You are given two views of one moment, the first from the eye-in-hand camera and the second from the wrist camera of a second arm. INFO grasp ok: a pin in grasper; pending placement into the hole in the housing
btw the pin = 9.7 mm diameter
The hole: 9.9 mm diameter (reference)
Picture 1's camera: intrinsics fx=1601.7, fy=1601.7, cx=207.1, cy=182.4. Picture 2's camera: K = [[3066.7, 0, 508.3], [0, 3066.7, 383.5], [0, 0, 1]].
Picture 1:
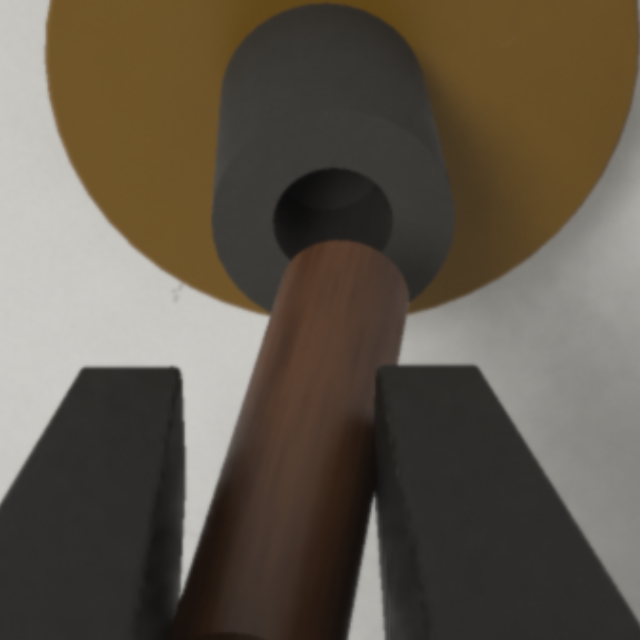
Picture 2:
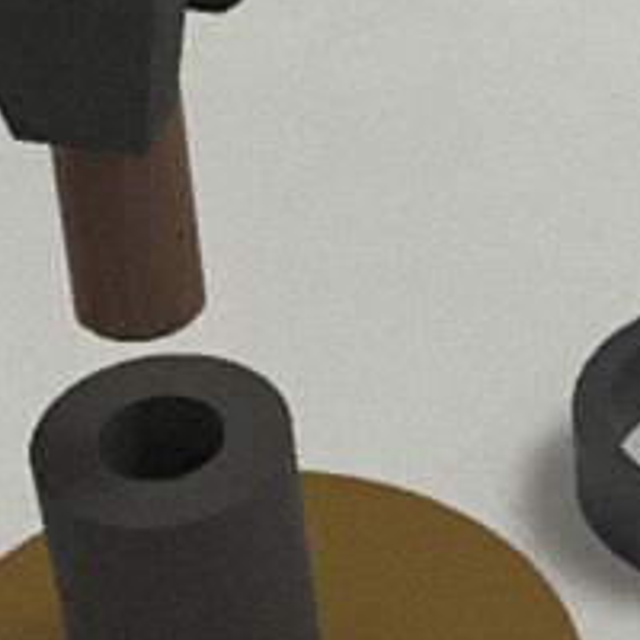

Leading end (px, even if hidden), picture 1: (345,290)
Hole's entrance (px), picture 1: (332,222)
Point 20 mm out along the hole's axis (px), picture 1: (342,346)
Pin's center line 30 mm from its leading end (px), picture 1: (279,554)
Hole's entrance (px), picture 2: (160,437)
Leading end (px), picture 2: (142,316)
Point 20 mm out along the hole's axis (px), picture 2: (125,229)
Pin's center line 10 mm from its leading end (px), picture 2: (125,194)
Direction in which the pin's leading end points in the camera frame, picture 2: [0.06, 0.86, 0.50]
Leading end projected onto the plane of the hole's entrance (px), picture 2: (163,443)
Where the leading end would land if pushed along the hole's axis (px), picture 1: (339,217)
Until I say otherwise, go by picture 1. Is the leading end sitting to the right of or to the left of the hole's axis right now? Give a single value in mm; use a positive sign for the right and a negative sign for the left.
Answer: 0.6
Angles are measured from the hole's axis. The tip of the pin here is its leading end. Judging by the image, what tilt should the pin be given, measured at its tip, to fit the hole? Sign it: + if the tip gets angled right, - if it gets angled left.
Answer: -10°
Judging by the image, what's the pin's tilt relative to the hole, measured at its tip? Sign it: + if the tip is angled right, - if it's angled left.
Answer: 10°
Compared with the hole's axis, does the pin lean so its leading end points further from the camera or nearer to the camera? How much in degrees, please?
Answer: Nearer, 2°
